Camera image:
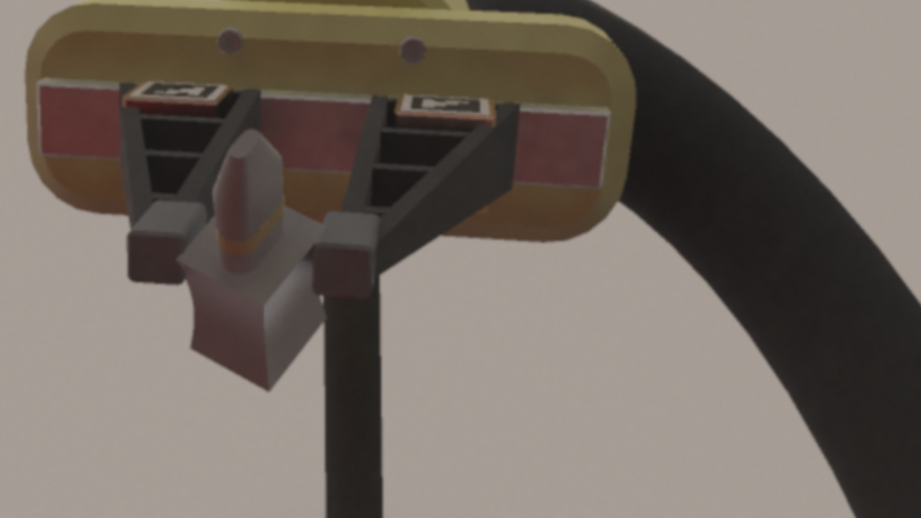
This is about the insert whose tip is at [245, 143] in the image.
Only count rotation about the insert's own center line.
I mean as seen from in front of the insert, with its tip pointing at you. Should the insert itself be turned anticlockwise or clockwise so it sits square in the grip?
anticlockwise
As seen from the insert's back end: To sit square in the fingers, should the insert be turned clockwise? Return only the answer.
yes
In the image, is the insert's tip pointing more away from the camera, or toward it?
toward
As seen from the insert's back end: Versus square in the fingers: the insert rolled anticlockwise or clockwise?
anticlockwise
